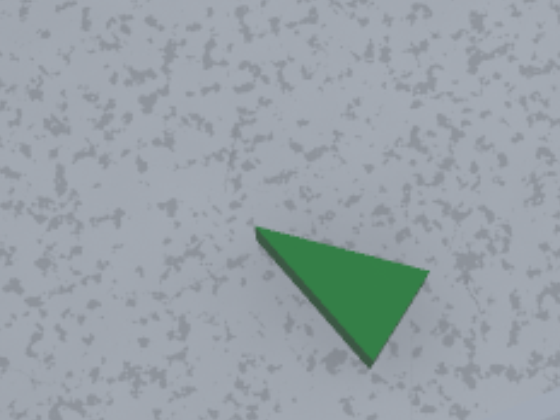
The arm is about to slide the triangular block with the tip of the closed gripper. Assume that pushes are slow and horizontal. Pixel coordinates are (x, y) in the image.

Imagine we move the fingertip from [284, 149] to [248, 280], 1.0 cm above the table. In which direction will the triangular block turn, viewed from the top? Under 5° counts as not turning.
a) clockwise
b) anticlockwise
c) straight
b
